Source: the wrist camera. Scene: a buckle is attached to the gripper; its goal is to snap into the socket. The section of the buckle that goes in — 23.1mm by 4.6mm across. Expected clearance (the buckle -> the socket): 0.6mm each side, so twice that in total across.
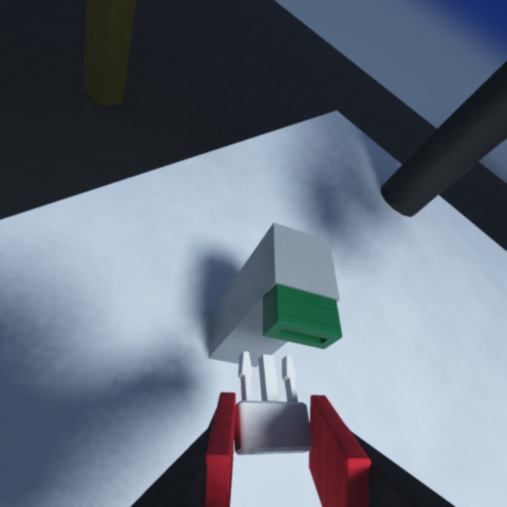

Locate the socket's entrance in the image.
(302, 336)

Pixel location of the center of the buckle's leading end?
(265, 355)

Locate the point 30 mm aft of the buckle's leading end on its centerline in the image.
(274, 444)

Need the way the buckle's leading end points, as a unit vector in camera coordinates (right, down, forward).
[-0.08, -0.78, 0.62]

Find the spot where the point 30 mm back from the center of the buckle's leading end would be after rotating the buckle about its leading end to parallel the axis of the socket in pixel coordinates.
(266, 444)

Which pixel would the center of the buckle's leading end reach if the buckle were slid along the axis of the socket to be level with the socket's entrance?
(265, 318)

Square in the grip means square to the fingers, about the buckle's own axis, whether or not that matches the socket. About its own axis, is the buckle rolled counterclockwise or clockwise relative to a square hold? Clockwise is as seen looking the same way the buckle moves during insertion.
Clockwise

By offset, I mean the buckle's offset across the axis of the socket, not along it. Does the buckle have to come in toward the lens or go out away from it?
out

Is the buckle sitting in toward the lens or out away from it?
in

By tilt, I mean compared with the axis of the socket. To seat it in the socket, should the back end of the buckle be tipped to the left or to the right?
left

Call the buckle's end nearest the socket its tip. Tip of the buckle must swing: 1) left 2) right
2
